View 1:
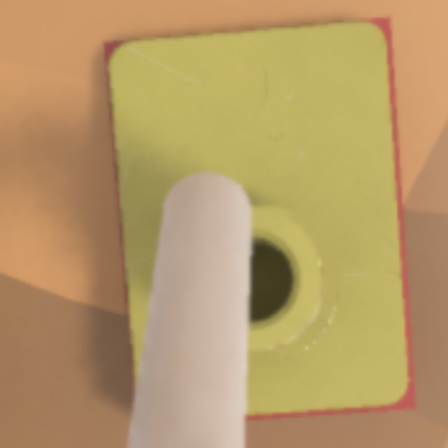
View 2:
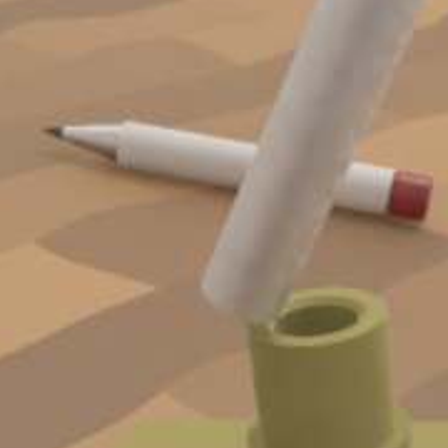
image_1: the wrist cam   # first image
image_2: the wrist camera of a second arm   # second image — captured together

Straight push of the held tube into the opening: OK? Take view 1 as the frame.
No. Tilt the held tube's rear end 3 degrees left and 29 degrees up in the image, pivoting on its tip. Move the held tube 5.1 mm right and 8.1 mm down in the image. Then guide it straight in.
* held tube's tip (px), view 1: [207, 213]
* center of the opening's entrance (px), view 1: [249, 279]
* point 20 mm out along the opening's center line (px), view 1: [237, 271]
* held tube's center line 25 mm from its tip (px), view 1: [199, 305]
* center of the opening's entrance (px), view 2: [315, 315]
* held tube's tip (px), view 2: [241, 298]
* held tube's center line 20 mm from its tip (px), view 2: [301, 161]
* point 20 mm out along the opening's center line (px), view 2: [299, 168]
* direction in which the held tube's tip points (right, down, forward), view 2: [-0.33, 0.74, 0.58]
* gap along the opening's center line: 4.6 mm
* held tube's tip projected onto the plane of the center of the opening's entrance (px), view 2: [245, 330]
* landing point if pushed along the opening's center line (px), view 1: [211, 216]
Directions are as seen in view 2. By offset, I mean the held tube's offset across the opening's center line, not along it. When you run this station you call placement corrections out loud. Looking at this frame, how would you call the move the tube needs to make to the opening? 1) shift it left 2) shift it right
2
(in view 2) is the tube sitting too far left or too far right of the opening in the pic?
too far left
